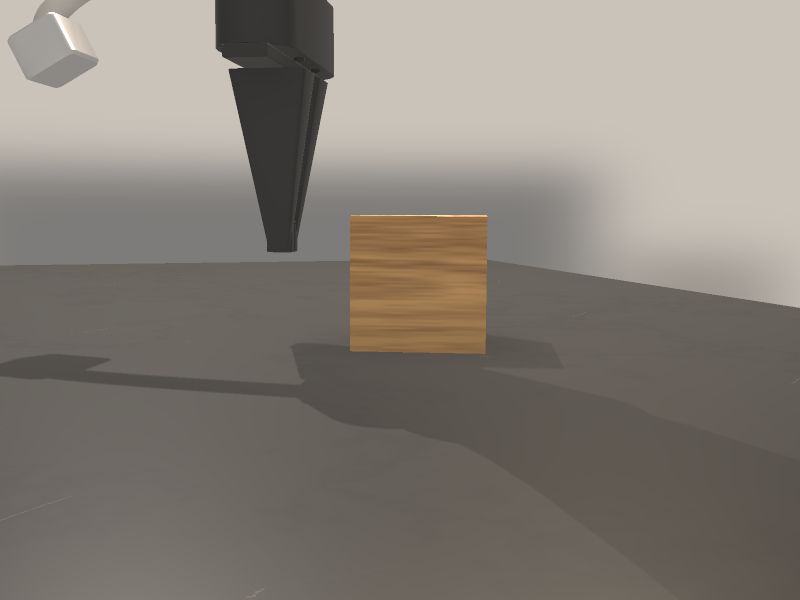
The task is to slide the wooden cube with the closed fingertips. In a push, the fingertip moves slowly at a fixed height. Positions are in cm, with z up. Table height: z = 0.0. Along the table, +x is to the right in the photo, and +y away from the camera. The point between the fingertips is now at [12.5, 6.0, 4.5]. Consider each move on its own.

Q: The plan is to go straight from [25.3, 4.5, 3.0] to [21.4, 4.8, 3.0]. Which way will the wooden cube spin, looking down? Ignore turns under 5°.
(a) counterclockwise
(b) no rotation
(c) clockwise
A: b

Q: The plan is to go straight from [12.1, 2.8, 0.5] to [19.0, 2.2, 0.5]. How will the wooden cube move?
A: It slides, and turns counterclockwise by about 30° (seen from above).

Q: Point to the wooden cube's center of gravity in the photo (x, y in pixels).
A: [422, 279]

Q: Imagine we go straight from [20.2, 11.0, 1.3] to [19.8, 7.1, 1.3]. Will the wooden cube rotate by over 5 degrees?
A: No

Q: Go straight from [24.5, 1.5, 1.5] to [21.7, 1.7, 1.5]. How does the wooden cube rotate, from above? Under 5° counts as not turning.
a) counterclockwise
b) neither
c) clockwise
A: c

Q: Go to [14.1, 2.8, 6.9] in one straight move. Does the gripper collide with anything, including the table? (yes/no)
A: no

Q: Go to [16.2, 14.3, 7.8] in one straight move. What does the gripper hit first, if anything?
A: Nothing

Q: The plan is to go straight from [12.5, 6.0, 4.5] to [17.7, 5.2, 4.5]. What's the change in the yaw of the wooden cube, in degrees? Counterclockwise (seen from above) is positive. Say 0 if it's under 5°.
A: 0

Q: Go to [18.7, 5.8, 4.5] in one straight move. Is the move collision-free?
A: No.

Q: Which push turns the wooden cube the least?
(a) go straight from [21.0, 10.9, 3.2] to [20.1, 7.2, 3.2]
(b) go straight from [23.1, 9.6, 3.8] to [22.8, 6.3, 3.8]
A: (a)
